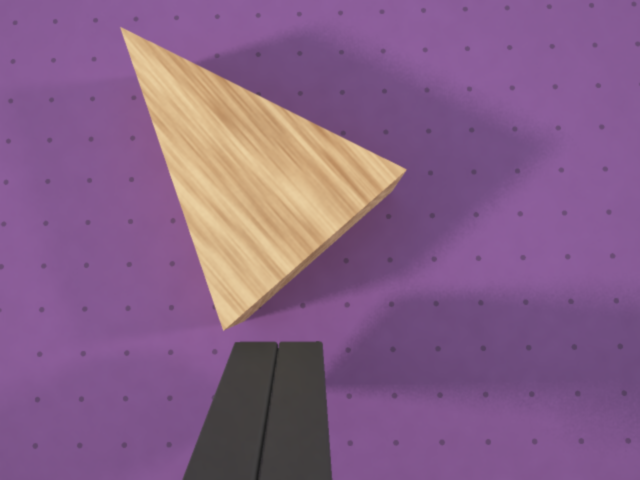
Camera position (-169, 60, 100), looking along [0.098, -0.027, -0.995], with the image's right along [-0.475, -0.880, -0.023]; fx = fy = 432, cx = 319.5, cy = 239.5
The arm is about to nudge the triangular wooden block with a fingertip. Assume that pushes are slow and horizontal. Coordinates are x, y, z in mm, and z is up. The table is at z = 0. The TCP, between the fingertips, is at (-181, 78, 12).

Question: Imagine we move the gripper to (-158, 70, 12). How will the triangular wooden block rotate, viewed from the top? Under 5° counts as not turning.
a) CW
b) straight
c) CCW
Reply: a
